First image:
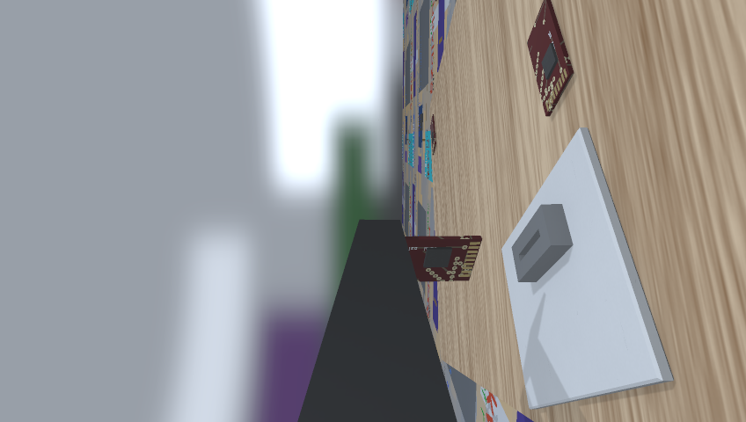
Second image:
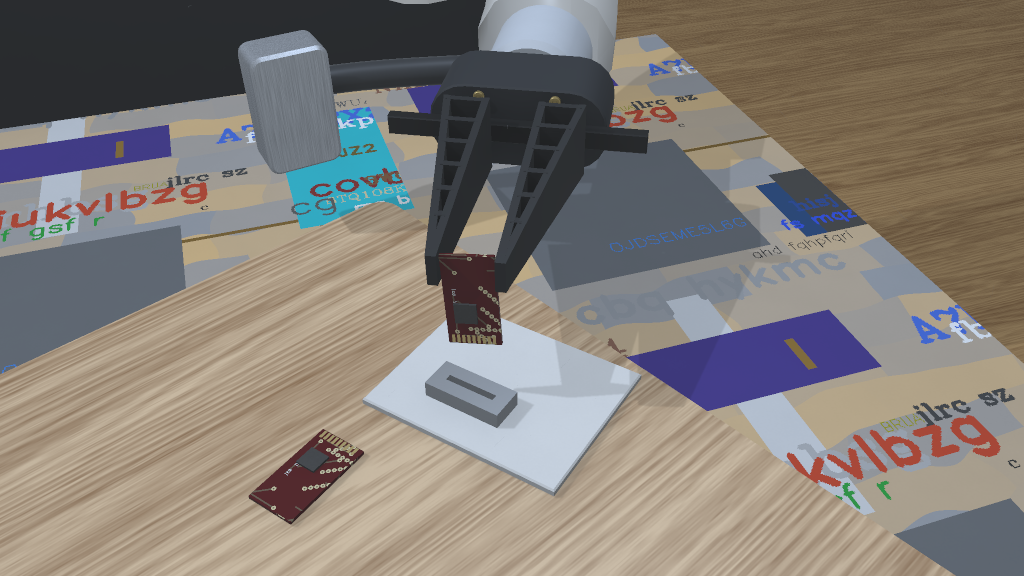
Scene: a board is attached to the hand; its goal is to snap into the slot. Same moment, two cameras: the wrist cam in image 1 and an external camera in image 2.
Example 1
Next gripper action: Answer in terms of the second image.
Swing the board's rear end 3° right and 6° towards the camera, pivoting on its tip. Roll it 22° clockwise, as seen from its rear end. Move the board 0.3 cm left and 0.4 cm towards the camera. Then slide it straight in.

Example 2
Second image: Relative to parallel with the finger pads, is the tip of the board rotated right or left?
right
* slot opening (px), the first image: (528, 246)
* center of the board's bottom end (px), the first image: (475, 259)
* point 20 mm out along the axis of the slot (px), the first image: (472, 246)
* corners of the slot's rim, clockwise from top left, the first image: (538, 228), (540, 236), (520, 261), (518, 254)
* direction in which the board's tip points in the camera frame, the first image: [0.99, 0.00, 0.11]
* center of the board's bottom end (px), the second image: (476, 342)
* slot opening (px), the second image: (470, 387)
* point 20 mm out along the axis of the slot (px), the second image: (469, 349)
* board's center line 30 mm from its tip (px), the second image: (468, 276)
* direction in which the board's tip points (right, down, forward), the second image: [0.07, 0.84, 0.54]
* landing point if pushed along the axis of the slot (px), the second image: (477, 379)
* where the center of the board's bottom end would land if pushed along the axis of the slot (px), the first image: (531, 258)
